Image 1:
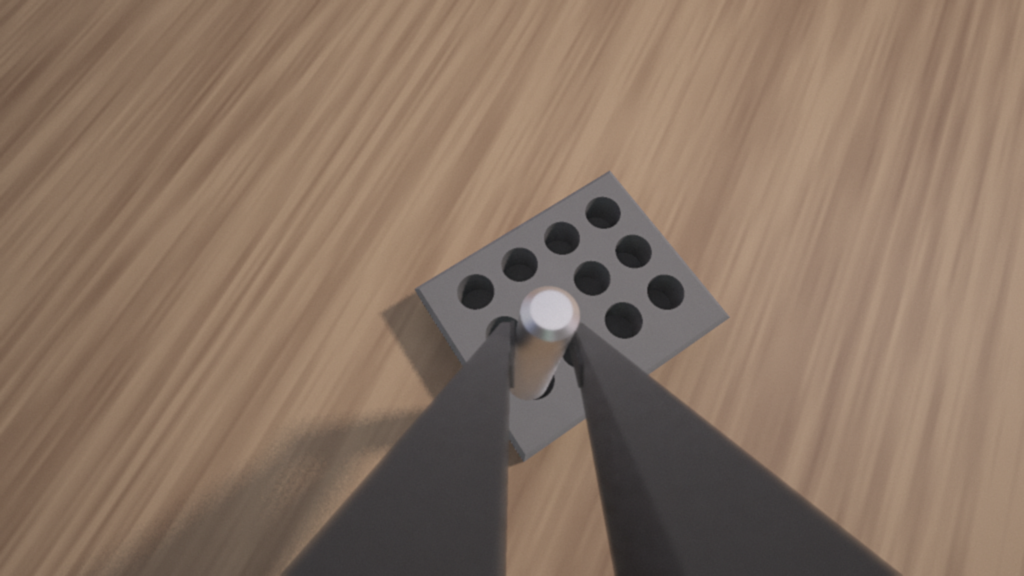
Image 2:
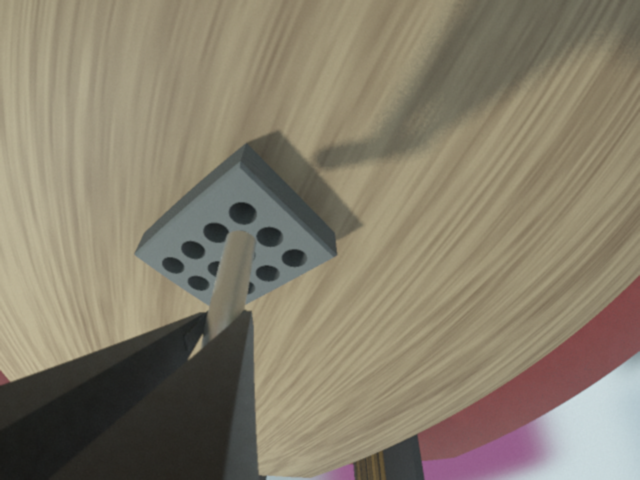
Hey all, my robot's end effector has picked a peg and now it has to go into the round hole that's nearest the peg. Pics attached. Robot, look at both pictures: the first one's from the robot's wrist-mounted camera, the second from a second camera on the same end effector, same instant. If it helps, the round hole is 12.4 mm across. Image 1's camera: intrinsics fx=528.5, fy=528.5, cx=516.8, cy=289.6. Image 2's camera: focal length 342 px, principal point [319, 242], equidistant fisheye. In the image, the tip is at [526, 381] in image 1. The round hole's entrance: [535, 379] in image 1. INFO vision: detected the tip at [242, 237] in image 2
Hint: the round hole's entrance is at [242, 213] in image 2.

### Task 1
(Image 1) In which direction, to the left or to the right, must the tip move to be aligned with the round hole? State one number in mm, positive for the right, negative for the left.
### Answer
+3.0

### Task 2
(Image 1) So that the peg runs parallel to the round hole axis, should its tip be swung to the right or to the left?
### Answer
right

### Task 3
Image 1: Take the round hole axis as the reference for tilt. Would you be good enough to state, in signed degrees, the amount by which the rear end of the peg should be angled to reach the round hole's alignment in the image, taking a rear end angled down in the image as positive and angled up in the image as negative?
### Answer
+7°

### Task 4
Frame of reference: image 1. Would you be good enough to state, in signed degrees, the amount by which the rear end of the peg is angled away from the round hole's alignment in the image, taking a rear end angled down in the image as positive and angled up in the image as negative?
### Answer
-7°

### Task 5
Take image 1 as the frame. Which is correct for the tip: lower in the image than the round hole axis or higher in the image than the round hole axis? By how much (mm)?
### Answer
lower, 3.3 mm
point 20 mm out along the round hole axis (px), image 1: [537, 368]
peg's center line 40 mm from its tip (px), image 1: [544, 328]
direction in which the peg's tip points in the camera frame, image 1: [-0.08, 0.43, 0.90]
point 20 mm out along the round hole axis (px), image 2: [236, 245]
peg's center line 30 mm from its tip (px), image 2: [227, 307]
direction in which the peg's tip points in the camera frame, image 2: [0.03, -0.77, 0.64]
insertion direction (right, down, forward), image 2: [-0.04, -0.68, 0.73]
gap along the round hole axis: 19.1 mm
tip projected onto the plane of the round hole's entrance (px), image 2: [248, 206]
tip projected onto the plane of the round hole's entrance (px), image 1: [525, 390]

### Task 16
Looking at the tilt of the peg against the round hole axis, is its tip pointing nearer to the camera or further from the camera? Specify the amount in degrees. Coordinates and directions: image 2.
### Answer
nearer, 8 degrees

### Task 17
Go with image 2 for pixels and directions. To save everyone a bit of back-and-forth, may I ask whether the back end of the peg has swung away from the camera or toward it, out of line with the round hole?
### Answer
Away

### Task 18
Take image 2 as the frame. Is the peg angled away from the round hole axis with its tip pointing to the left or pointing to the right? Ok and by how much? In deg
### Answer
right, 2 degrees

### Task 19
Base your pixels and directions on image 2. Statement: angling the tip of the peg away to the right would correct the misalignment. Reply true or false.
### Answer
false
